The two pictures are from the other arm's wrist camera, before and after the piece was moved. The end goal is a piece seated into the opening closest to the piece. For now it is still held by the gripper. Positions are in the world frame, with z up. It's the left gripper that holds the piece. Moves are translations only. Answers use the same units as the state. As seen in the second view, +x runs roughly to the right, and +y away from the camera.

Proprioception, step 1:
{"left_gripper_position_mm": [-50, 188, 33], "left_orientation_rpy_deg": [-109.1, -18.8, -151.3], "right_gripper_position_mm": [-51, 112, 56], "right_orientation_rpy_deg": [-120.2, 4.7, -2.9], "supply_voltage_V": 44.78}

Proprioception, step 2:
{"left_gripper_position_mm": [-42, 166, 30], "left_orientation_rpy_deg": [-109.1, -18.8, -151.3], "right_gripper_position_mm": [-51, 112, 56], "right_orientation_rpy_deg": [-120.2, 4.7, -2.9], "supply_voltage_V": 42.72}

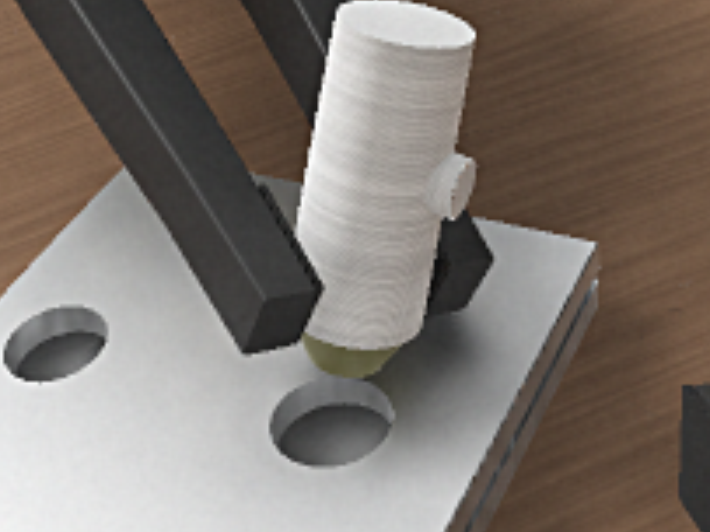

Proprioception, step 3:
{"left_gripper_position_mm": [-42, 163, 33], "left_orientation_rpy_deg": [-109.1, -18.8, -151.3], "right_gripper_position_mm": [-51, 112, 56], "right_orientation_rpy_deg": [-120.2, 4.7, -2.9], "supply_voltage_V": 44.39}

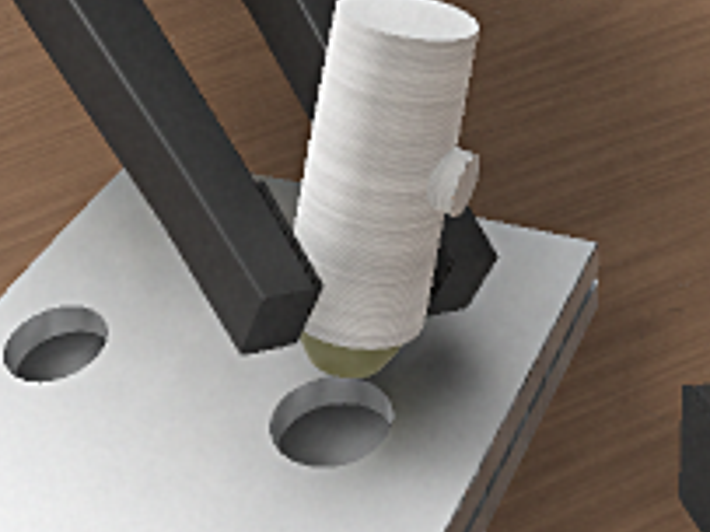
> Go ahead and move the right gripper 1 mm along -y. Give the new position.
[-51, 111, 56]
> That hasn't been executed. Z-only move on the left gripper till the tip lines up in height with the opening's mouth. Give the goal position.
[-42, 163, 28]
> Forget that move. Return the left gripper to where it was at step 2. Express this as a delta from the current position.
[0, 3, -3]
